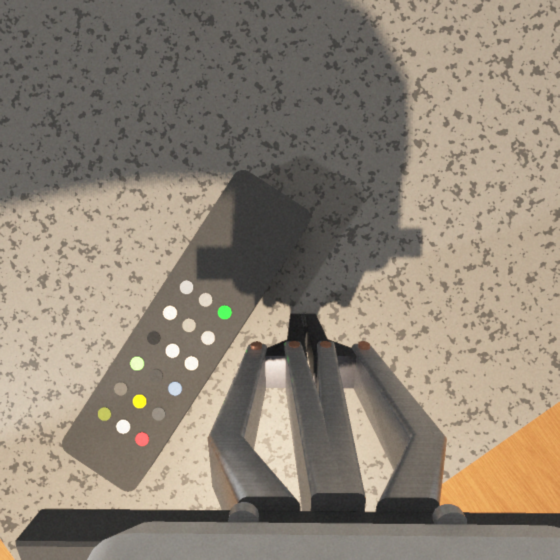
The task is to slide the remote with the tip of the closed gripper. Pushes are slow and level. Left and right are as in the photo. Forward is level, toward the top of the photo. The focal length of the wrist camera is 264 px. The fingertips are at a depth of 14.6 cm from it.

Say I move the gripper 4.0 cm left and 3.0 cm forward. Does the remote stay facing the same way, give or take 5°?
No

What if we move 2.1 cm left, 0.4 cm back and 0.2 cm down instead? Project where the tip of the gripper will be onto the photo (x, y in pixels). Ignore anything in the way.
(264, 331)
